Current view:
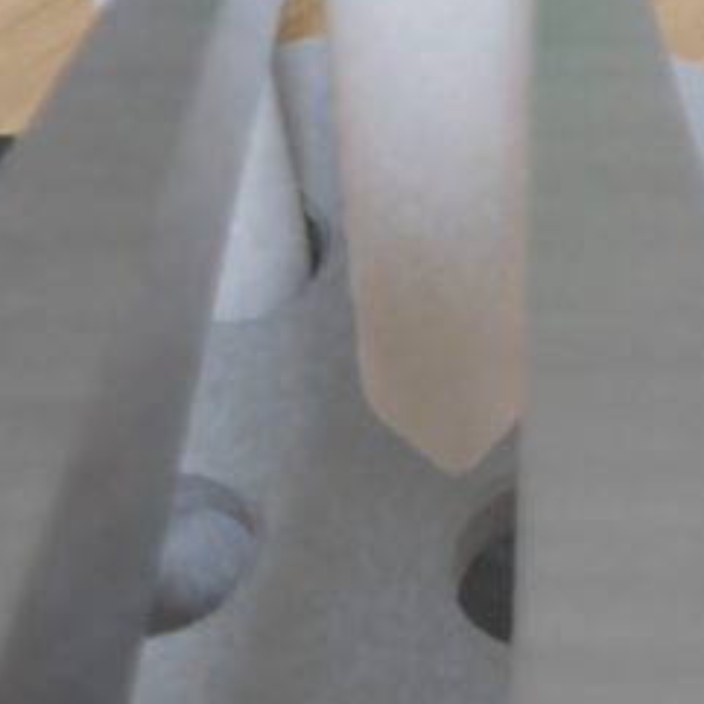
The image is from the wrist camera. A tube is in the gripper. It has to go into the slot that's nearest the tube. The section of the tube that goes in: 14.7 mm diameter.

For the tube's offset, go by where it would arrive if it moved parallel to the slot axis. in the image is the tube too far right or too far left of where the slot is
too far left

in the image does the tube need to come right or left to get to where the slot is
right

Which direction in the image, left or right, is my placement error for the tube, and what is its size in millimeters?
Left, 6.5 mm

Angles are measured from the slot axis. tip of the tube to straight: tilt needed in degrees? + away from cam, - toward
-7°

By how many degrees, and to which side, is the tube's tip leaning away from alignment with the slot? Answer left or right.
4 degrees, left

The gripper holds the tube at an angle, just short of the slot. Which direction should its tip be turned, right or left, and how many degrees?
Right, 4 degrees

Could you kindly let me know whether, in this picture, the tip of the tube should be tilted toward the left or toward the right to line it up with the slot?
The tip should be tilted toward the right.
